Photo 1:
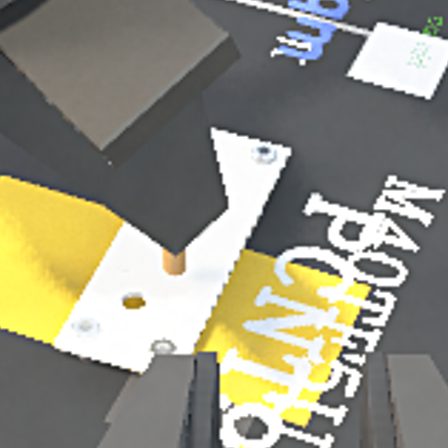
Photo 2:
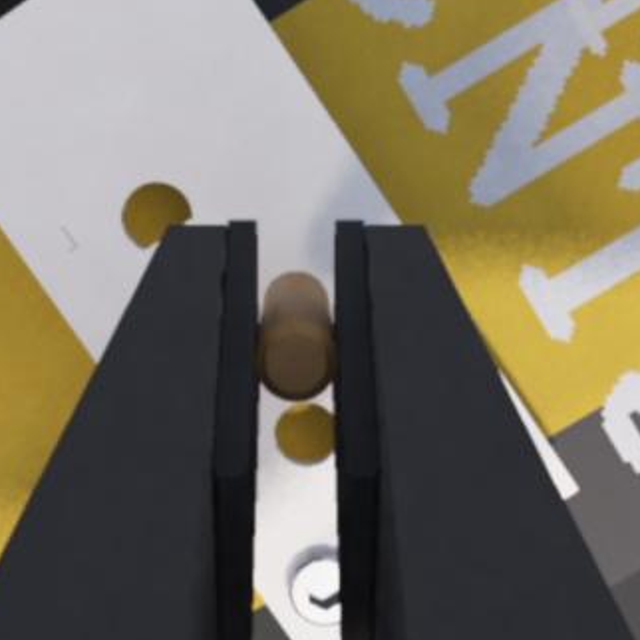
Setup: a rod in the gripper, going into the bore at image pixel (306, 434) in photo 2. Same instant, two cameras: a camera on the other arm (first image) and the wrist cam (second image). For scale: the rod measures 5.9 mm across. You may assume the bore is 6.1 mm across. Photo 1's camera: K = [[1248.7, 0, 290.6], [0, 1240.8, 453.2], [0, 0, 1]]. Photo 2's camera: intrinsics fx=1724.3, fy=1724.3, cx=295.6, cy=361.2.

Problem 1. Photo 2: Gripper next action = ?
Move the rod 1.0 mm right and 12.7 mm down in the image. Then slide it straight in.
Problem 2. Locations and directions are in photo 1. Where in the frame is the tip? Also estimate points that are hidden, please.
[175, 269]
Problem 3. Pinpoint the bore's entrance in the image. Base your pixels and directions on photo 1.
[134, 300]
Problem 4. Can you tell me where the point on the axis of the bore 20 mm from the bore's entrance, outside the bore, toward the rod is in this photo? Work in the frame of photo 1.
[129, 240]
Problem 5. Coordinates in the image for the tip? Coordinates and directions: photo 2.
[296, 302]
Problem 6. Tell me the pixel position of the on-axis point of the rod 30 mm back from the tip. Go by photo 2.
[296, 354]
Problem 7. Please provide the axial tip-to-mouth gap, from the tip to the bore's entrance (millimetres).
2.3 mm
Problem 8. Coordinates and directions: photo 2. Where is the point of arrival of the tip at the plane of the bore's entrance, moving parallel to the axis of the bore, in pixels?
[296, 299]
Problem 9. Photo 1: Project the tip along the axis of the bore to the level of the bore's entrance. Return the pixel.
[175, 276]
